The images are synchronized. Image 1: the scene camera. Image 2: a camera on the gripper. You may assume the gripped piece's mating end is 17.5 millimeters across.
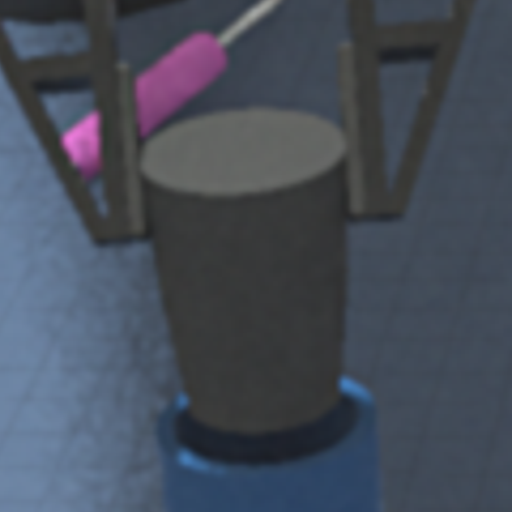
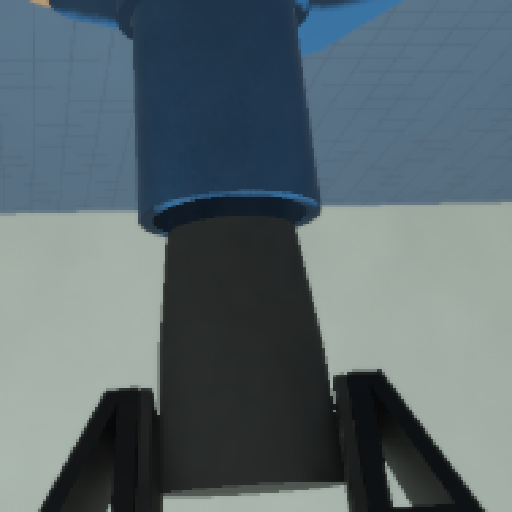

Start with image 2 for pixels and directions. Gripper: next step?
Shift the gripped piece 1 mm away from the viewer. Then slide it straight in.
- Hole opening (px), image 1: [265, 420]
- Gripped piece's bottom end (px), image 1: [263, 395]
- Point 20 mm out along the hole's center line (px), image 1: [247, 220]
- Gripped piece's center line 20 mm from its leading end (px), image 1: [246, 194]
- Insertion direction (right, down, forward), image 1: [0.08, 0.79, 0.61]
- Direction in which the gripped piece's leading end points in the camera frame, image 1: [0.08, 0.79, 0.61]
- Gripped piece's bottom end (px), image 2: [231, 233]
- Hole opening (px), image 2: [229, 217]
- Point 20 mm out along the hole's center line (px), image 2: [246, 418]
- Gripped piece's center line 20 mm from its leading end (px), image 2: [248, 440]
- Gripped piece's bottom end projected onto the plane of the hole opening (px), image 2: [229, 214]
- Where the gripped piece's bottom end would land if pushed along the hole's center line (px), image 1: [265, 414]
